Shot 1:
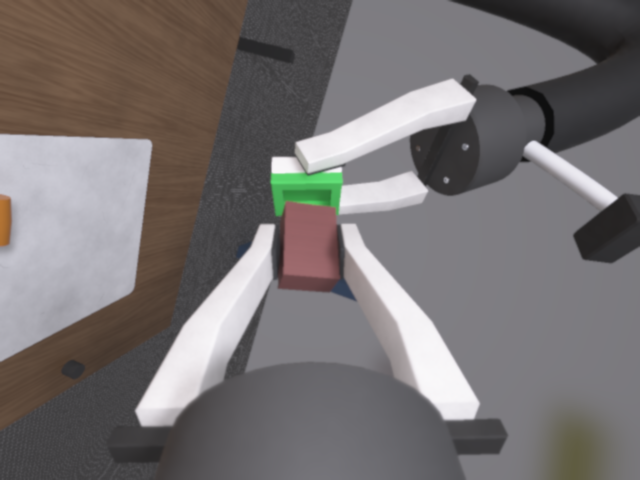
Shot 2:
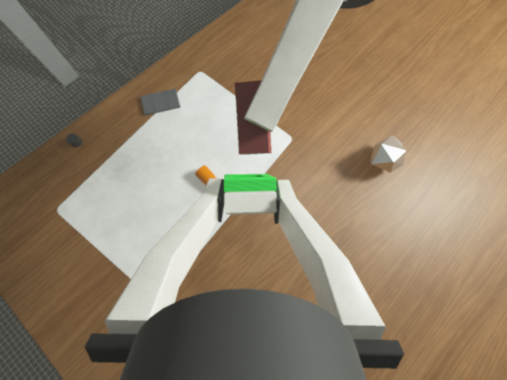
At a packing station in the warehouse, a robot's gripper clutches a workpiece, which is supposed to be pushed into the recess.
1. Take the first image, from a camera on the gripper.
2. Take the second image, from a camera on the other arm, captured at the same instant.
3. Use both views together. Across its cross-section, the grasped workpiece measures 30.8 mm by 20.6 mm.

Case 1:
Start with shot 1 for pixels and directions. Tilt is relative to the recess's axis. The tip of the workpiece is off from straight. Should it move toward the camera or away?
away

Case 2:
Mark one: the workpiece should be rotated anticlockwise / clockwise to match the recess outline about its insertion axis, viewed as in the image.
anticlockwise

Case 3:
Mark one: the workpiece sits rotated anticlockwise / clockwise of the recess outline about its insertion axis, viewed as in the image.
clockwise

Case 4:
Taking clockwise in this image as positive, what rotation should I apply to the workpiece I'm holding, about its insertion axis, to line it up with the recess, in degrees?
-13°

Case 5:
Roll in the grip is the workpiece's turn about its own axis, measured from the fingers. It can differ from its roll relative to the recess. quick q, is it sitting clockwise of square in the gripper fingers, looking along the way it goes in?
yes

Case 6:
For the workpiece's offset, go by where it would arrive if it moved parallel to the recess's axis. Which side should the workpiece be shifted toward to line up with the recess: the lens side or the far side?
the far side

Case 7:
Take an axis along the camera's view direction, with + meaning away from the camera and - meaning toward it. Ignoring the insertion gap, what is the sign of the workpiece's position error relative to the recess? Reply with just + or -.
-
